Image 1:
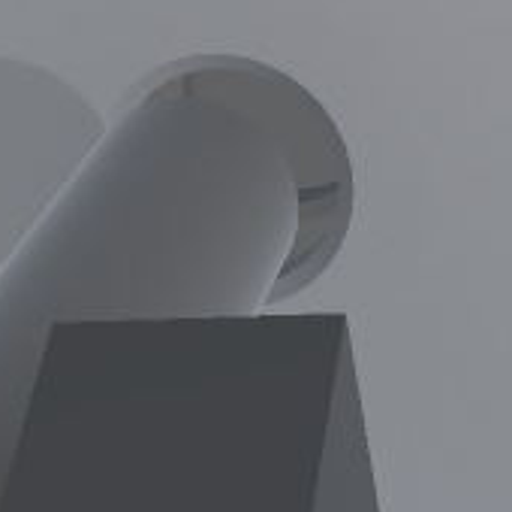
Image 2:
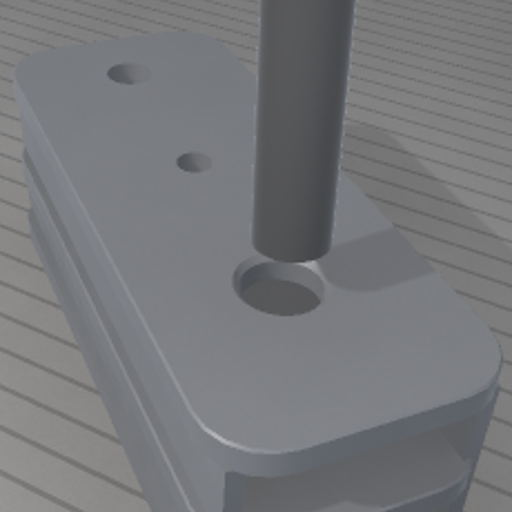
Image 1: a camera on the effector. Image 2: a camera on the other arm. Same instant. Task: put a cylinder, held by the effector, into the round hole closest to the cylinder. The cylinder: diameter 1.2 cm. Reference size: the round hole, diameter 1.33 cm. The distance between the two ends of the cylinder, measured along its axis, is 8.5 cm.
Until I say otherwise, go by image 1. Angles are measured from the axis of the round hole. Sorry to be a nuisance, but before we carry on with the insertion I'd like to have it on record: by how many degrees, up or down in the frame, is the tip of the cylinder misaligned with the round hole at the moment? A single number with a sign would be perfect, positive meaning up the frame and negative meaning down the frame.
+3°
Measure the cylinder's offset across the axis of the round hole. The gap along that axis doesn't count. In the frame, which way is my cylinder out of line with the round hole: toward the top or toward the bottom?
top
